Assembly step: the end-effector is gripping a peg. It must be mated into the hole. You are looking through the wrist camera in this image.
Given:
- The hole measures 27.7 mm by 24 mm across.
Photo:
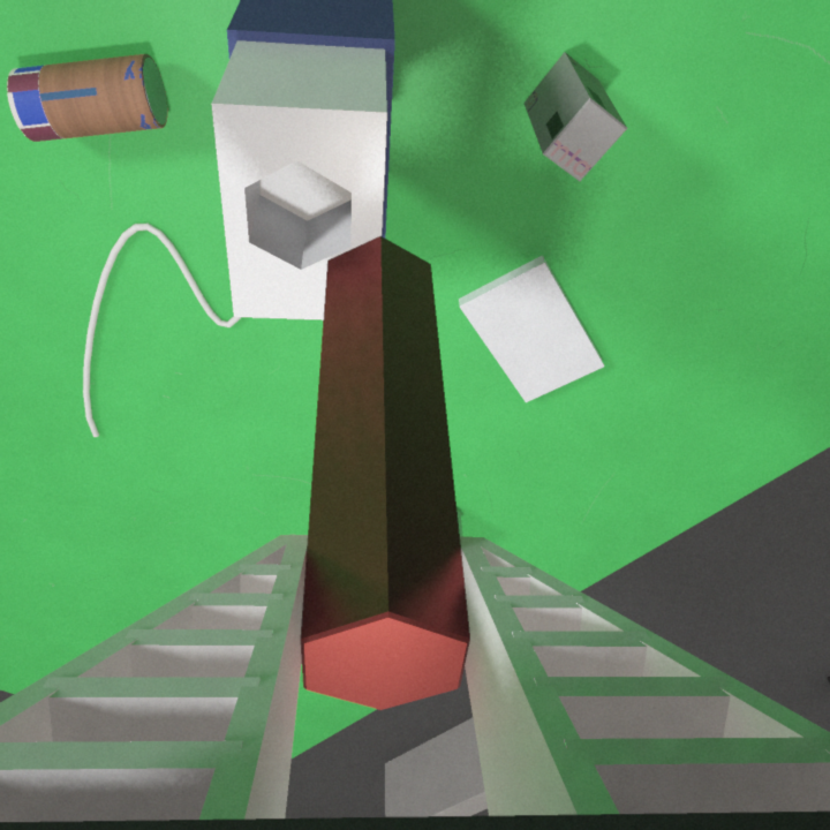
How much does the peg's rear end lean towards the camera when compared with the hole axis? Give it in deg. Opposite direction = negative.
-1
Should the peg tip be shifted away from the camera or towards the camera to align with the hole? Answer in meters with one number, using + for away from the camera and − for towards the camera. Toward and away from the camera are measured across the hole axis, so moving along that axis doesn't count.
-0.0106
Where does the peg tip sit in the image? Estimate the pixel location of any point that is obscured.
[378, 285]
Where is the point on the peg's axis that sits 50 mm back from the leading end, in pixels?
[380, 436]
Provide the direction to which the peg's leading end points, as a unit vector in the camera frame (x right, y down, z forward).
[-0.04, -0.69, 0.73]
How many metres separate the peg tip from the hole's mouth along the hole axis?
0.0091 m
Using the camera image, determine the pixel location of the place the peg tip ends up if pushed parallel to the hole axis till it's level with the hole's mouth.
[378, 265]
